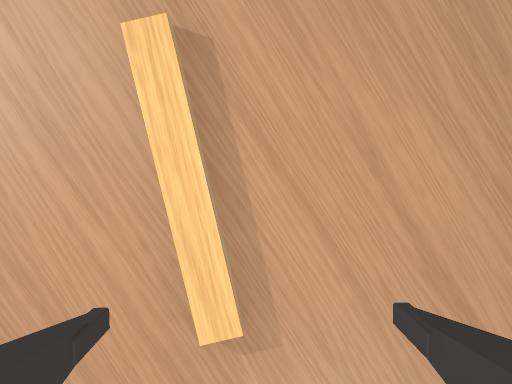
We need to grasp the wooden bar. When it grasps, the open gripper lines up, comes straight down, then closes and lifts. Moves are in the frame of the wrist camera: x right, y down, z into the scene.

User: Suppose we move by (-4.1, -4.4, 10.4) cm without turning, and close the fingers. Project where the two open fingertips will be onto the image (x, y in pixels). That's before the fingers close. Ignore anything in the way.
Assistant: (119, 190) and (265, 188)

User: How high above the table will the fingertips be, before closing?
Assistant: 0.5 cm

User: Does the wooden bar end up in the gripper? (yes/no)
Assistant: yes

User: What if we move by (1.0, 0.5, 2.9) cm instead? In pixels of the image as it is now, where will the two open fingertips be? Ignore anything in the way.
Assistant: (162, 303) and (386, 299)
